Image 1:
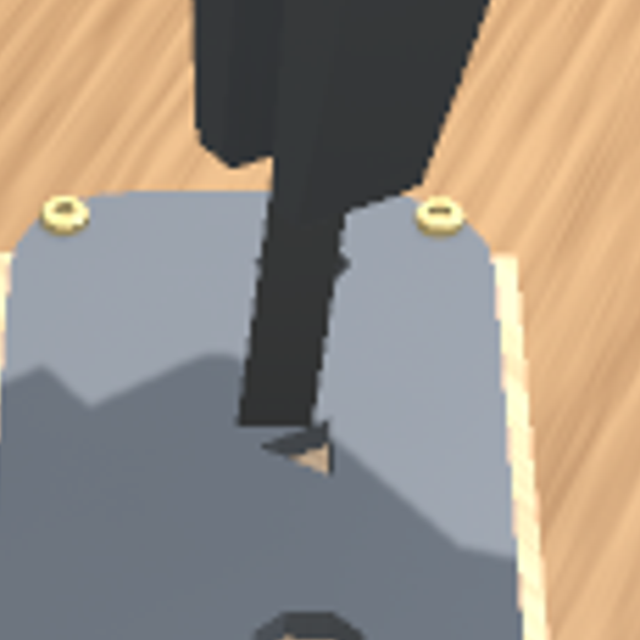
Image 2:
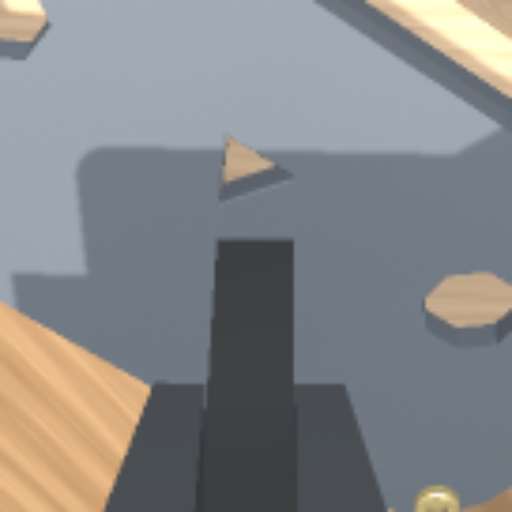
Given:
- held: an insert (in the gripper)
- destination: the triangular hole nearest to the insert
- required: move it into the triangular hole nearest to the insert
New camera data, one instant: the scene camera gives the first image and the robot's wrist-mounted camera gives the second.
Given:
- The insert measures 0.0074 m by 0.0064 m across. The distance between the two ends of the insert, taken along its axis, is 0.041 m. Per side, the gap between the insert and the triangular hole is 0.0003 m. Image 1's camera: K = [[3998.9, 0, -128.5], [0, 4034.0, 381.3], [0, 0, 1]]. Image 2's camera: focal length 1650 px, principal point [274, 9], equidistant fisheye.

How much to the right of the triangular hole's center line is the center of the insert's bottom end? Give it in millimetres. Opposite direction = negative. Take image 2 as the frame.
1.6

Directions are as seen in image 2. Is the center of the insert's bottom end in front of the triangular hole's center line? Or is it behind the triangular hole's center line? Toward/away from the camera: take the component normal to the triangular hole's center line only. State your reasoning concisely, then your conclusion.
Image 2: leading end at [254, 257], triangular hole at [247, 173]
Image 1: leading end at [272, 413], triangular hole at [305, 444]
Let g be the gap along the axis, d the offset away from image 2's camera, and s the offset to the right in image 2
s ≈ 1.6 mm
In image 2 it looks 8.1 mm out along the axis: 0.59 g + 0.81 d - 0.01 s = 8.1
In image 1 it looks 2.9 mm out along the axis: 0.77 g - 0.34 d - 0.54 s = 2.9
Solving: g = 7.0 mm, d = 4.9 mm
Final answer: behind

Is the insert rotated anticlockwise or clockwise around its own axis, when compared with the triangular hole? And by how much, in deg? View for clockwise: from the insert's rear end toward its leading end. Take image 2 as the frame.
36 degrees anticlockwise

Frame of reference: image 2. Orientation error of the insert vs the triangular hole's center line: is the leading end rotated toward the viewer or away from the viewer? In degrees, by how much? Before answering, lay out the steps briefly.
If it were straight, the insert would be seen about 39° from end-on
It's seen about 33° from end-on
Its rear end leans 39 - 33 = 6° toward the viewer, so its leading end points away from the viewer
Final answer: 6 degrees away

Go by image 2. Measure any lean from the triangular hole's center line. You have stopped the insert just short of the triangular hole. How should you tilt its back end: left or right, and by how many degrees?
Left, 2°
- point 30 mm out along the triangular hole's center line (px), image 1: [311, 197]
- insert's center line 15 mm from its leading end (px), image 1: [290, 289]
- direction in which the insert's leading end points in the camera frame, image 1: [-0.05, 0.78, 0.62]
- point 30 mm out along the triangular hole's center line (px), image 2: [224, 377]
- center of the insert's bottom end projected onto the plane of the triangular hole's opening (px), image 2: [259, 214]
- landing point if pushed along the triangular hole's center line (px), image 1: [271, 469]
